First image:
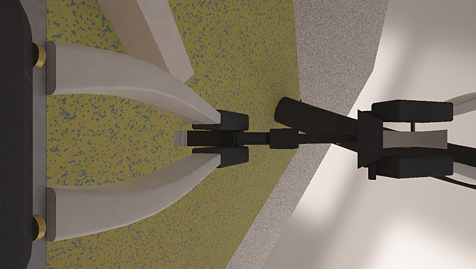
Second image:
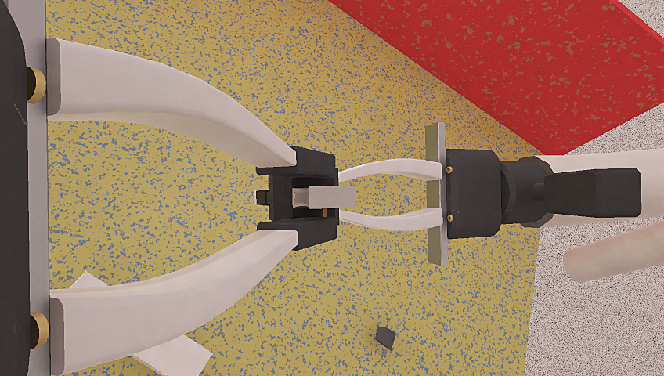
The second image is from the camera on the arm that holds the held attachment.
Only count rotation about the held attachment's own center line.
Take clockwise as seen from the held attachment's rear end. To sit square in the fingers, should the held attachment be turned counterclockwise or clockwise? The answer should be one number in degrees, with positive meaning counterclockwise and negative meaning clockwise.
0

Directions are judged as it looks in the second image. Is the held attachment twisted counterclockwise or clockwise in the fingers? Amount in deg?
0 degrees
